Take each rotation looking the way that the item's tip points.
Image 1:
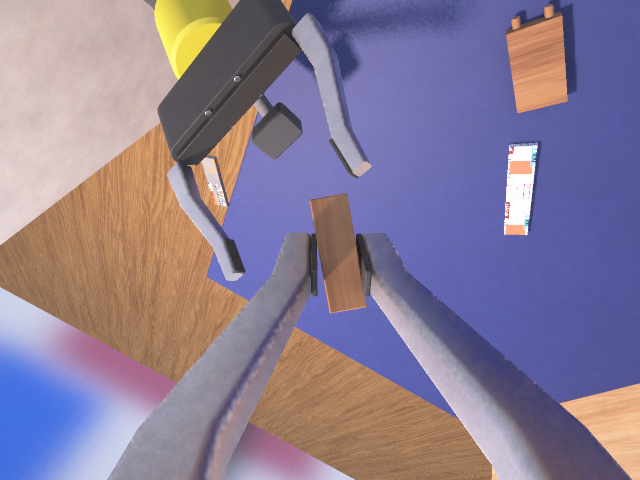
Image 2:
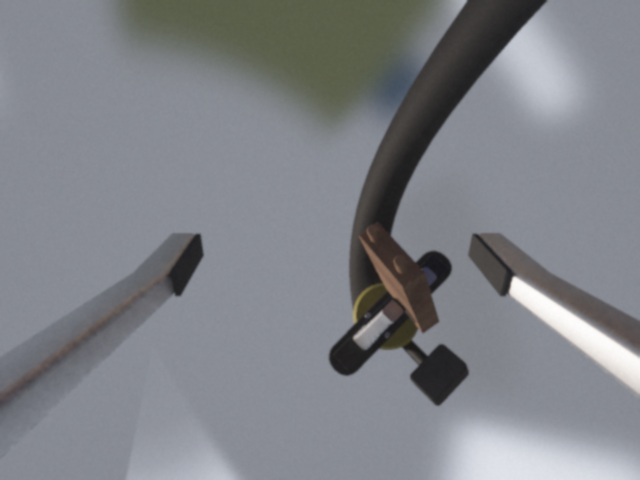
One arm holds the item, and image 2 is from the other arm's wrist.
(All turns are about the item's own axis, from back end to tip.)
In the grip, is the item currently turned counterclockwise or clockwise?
counterclockwise
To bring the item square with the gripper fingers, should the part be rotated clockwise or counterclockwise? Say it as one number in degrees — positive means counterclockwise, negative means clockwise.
-10
